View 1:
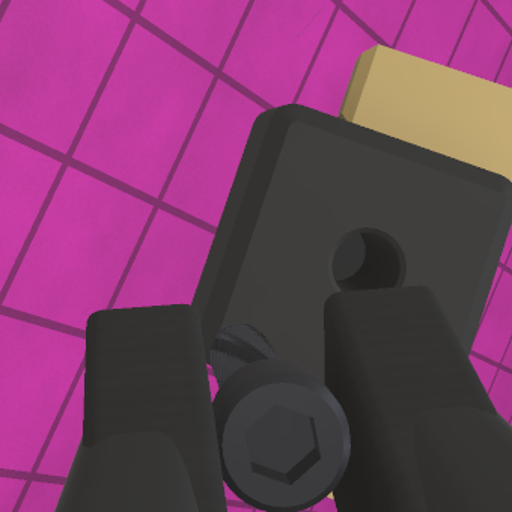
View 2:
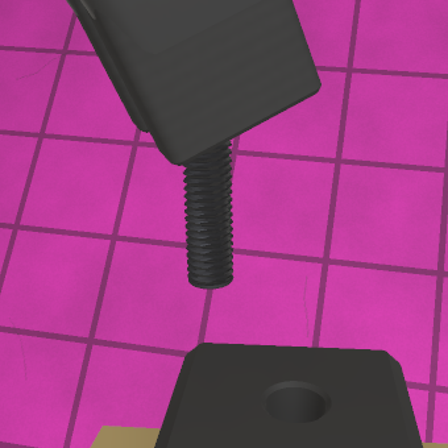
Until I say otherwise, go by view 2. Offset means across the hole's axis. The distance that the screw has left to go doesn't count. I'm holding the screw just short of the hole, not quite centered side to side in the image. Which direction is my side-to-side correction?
Rightward.
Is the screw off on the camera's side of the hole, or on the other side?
the other side
